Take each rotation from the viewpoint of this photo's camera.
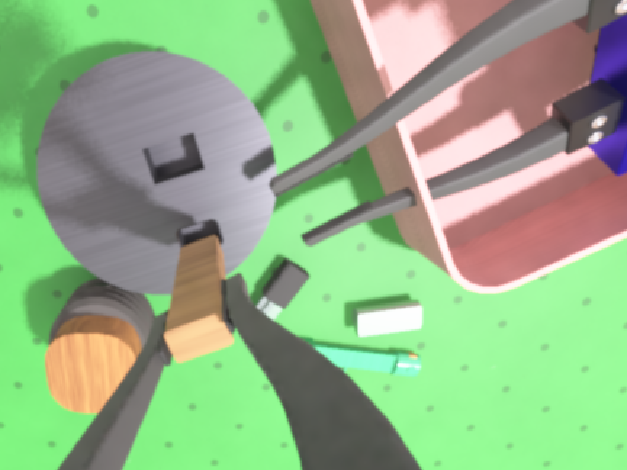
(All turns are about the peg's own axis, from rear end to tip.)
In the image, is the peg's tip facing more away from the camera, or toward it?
Away
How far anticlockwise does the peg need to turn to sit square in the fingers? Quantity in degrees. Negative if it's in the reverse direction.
8
